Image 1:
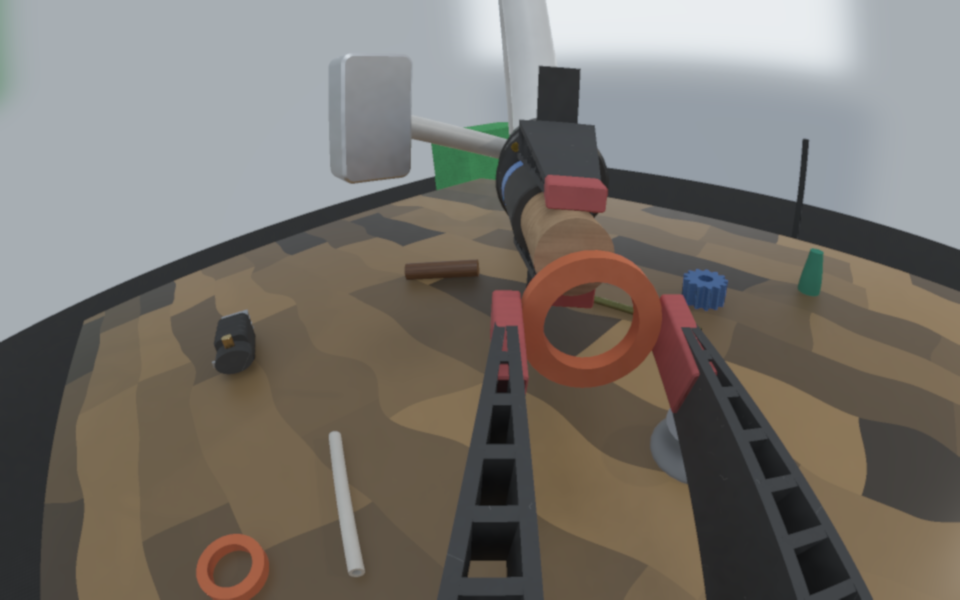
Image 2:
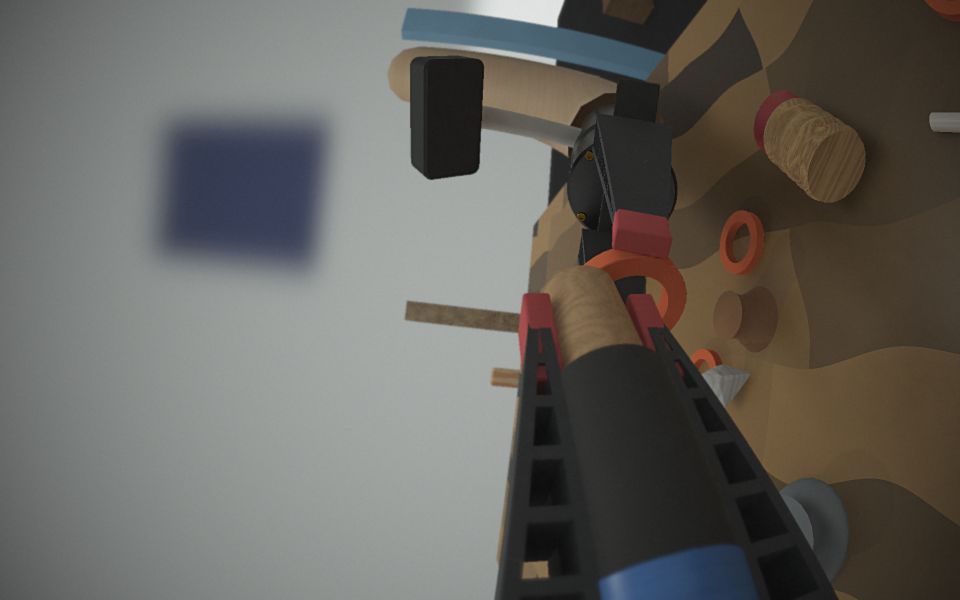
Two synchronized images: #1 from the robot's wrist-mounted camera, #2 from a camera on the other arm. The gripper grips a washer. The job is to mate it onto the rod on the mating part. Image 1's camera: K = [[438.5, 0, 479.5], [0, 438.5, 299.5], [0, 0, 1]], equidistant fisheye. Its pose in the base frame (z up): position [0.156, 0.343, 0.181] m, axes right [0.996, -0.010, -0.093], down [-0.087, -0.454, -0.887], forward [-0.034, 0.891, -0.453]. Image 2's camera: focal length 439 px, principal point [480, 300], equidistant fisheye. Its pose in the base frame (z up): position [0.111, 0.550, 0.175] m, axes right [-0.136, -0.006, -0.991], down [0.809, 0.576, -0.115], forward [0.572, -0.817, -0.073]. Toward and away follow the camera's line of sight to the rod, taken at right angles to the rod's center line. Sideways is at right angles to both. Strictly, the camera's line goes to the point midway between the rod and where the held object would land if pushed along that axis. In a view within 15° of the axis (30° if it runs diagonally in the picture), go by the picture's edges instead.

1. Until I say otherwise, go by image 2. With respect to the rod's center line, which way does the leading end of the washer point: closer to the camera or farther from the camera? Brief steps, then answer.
Leading end at [628, 310]
10 mm back along its center line: [620, 291]
If it were straight, that would be at [620, 292]
The difference has a component of 1.0 px closer to the camera
At about 2.41 px/mm, that's 1.0 / 2.41 = 0.4 mm
Its tail end leans asin(0.4 / 10) = 2° that way, so its leading end points farther from the camera
Answer: farther

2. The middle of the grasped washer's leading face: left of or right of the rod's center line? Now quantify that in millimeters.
right, 12.1 mm

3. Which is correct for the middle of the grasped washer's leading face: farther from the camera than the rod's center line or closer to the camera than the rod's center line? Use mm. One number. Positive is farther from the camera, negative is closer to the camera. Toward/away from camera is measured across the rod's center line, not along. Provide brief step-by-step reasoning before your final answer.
Image 2: leading end at [628, 310], rod at [579, 297]
Image 1: leading end at [588, 317], rod at [575, 258]
Let g be the gap along the axis, d the offset away from image 2's camera, and s the offset to the right in image 2
s ≈ 12.1 mm
In image 2 it looks -8.8 mm out along the axis: 0.61 g - 0.79 d + 0.06 s = -8.8
In image 1 it looks 15.9 mm out along the axis: 0.4 g + 0.82 d + 0.41 s = 15.9
Solving: g = 1.0 mm, d = 12.8 mm
Answer: +12.8
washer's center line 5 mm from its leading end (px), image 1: [591, 325]
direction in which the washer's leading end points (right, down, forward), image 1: [0.04, -0.42, 0.90]
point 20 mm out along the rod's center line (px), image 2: [567, 262]
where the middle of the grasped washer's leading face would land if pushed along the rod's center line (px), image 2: [629, 312]
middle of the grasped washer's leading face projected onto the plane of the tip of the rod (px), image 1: [587, 315]

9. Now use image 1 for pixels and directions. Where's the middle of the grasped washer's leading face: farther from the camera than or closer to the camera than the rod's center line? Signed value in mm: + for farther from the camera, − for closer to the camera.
+17.2

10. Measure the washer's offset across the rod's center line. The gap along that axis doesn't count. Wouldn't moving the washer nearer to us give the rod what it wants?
Yes
